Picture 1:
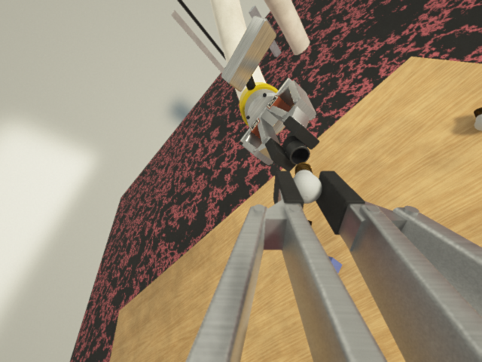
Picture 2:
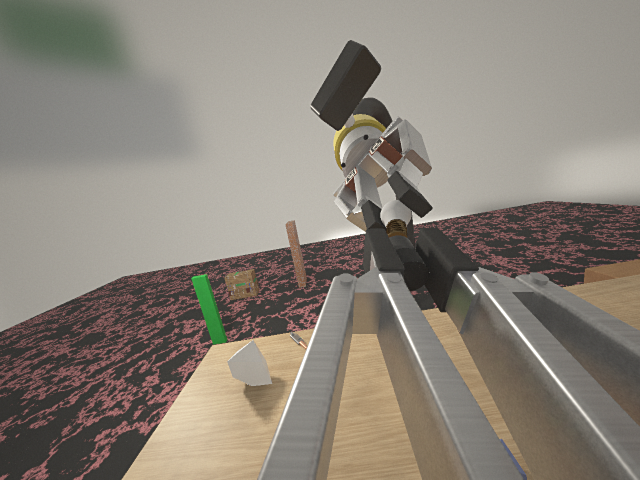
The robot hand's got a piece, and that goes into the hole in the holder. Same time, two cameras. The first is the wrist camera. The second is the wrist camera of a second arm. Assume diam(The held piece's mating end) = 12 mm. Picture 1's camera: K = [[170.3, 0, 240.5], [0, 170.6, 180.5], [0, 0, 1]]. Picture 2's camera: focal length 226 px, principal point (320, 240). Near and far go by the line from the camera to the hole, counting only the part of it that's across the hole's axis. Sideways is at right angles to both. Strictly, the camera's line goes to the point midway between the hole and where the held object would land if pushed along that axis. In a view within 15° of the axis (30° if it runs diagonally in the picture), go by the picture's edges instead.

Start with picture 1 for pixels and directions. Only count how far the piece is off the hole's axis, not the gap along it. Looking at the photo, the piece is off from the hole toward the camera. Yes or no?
No
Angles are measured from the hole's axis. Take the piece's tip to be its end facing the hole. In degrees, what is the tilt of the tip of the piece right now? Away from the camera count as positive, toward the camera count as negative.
+11°
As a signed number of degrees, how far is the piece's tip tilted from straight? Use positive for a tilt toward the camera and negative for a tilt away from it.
-11°
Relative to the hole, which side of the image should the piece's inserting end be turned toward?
Left
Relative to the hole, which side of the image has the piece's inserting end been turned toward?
Right
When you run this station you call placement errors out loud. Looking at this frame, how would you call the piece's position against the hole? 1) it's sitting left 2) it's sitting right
1
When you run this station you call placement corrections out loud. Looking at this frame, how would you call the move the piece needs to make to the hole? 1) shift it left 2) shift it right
2
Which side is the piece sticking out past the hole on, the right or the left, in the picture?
left
